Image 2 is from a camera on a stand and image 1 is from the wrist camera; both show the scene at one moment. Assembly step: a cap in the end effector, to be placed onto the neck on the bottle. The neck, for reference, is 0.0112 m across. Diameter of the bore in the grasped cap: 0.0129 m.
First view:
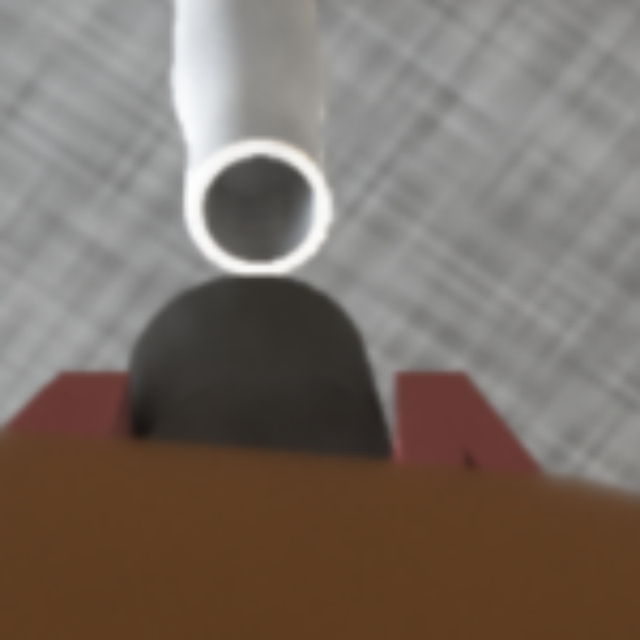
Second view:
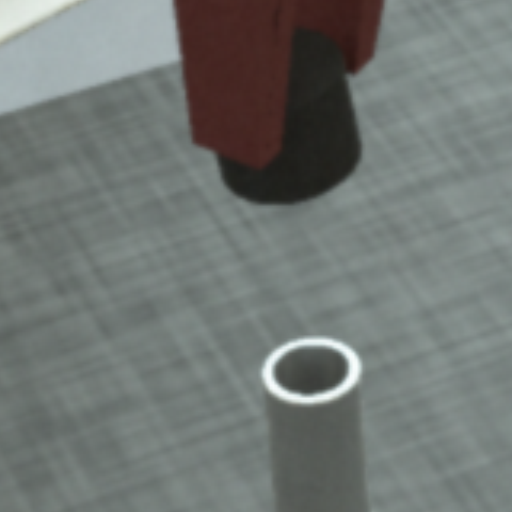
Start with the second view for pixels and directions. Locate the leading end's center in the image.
[291, 161]
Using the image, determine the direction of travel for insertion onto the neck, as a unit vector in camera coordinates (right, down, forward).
[0.03, 0.85, 0.53]
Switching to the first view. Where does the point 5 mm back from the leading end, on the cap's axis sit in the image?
[254, 419]
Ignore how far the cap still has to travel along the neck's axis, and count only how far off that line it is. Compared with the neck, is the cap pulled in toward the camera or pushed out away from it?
Pushed out
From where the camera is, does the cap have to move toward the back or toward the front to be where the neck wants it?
front
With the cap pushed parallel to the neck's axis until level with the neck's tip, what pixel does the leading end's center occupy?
[241, 225]
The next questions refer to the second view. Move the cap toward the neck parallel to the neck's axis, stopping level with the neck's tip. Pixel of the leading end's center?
[308, 359]
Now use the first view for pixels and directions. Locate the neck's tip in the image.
[259, 209]
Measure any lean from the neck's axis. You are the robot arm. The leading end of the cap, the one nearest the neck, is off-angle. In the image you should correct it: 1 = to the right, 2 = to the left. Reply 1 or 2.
1
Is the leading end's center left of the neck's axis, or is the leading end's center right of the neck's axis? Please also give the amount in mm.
left, 2 mm
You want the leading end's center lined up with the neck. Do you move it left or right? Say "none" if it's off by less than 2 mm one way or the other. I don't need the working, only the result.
none
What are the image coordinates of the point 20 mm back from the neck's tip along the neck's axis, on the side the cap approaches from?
[266, 309]
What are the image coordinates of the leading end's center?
[248, 379]
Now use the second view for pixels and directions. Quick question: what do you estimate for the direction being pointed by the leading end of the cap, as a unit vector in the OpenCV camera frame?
[0.15, 0.83, 0.54]
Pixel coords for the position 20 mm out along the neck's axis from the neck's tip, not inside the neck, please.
[300, 232]
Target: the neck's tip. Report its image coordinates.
[311, 369]
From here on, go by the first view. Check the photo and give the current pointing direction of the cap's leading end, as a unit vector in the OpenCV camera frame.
[-0.13, -0.36, 0.92]
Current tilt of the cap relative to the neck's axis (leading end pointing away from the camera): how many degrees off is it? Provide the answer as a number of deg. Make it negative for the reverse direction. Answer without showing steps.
-6
